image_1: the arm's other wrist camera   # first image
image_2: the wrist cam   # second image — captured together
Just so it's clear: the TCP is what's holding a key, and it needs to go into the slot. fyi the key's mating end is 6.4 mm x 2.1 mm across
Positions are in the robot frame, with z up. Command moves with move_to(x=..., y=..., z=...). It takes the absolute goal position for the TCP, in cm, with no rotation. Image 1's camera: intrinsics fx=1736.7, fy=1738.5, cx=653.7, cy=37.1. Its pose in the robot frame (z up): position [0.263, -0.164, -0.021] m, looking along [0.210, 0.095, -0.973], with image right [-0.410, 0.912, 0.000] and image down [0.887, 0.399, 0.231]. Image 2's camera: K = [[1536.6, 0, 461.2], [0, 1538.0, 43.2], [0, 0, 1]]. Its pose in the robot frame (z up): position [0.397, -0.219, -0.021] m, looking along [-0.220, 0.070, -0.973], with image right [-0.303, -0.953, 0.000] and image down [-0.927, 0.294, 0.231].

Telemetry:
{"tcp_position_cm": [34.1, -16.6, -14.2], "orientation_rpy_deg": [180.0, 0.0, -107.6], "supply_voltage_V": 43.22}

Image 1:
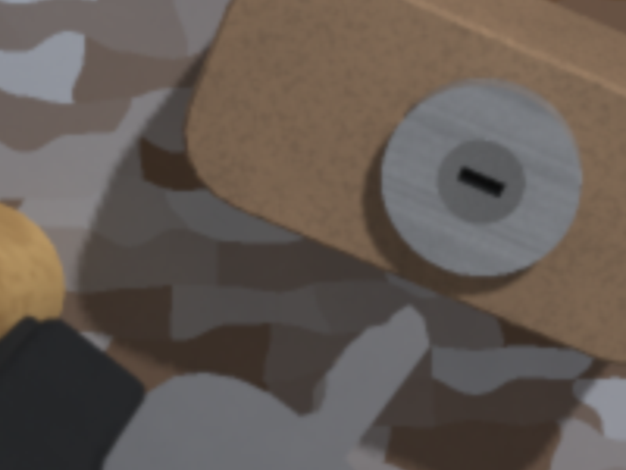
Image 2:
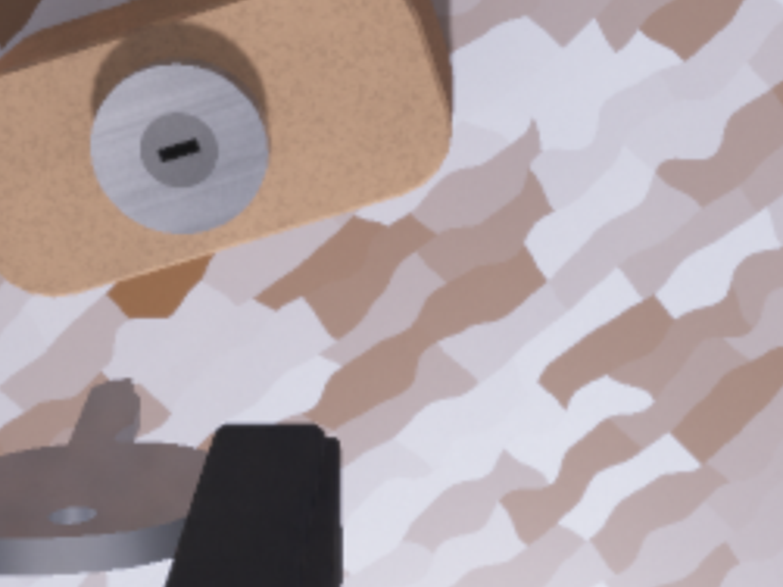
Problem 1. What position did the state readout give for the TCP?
[34.1, -16.6, -14.2]
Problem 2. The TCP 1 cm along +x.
move_to(x=35.1, y=-16.6, z=-14.2)
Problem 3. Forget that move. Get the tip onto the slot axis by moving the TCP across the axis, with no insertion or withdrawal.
move_to(x=34.9, y=-16.2, z=-14.2)
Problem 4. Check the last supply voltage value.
43.22 V
